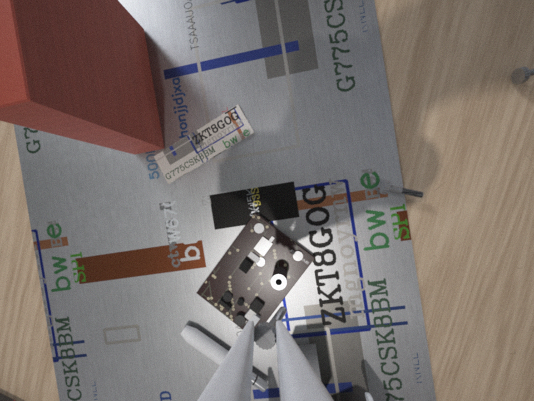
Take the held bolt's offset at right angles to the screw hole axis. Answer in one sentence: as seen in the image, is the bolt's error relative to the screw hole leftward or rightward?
Its error is rightward.

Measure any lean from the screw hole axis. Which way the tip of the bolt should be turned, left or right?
It should be turned to the left.

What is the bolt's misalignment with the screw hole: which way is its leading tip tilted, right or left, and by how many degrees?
Right, 15 degrees
